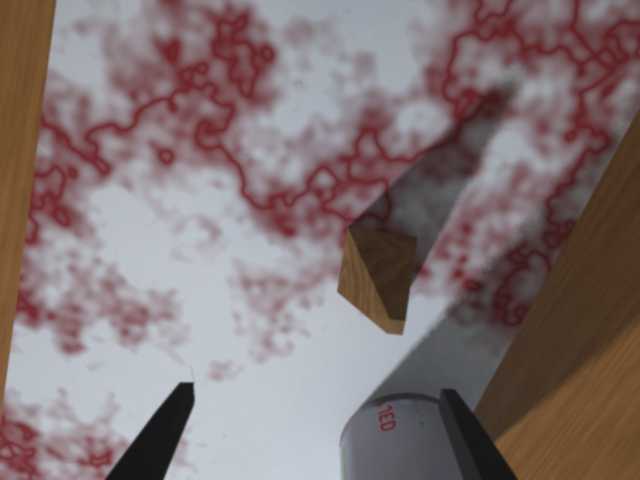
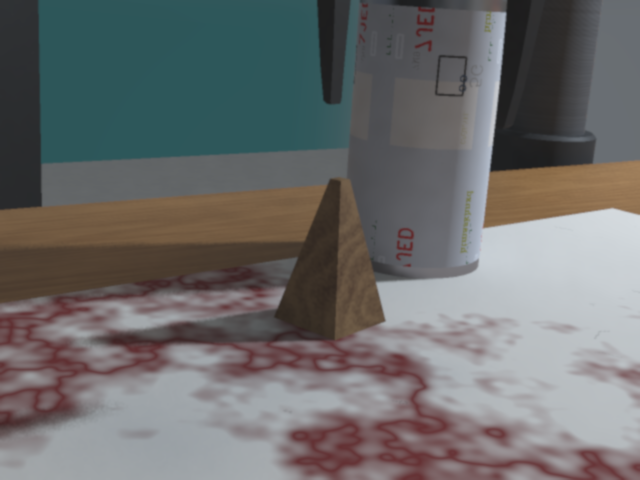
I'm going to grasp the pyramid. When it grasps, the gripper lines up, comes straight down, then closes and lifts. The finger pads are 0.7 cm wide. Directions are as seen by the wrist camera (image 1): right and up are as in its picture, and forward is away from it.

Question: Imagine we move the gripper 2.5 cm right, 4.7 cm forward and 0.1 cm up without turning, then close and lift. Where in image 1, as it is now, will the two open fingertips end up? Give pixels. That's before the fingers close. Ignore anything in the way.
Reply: (298, 344) and (472, 349)

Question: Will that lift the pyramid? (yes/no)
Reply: no
